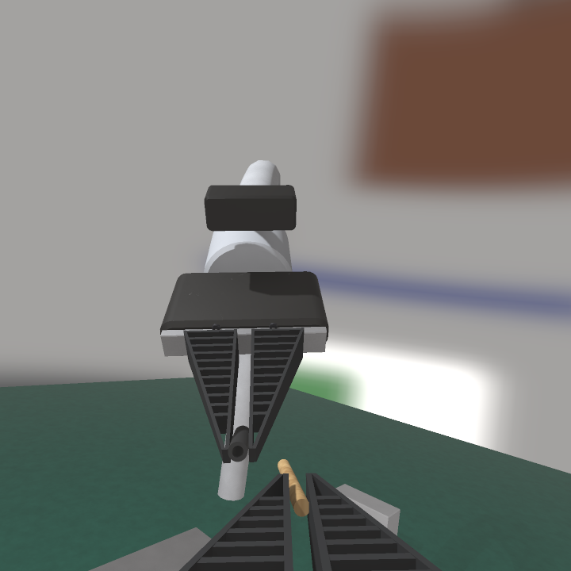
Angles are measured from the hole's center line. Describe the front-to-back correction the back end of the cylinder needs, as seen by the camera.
Leaning away from the camera
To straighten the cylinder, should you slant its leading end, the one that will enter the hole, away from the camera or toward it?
toward
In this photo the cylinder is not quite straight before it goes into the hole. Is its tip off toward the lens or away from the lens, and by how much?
Away from the lens, 5°
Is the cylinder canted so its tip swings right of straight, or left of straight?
Left
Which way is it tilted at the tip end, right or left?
left
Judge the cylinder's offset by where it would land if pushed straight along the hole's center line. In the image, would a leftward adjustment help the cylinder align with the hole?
Yes
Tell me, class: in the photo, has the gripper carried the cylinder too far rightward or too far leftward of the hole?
It has carried it too far rightward.
